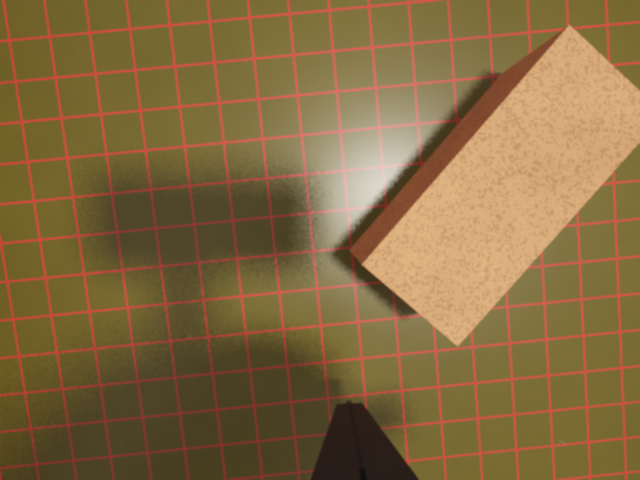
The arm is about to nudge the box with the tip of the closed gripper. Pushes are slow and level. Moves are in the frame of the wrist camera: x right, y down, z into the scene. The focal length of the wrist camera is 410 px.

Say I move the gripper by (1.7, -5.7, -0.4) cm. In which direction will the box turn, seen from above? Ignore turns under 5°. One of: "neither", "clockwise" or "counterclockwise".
clockwise

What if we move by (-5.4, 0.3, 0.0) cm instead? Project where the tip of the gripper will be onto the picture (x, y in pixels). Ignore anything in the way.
(185, 422)
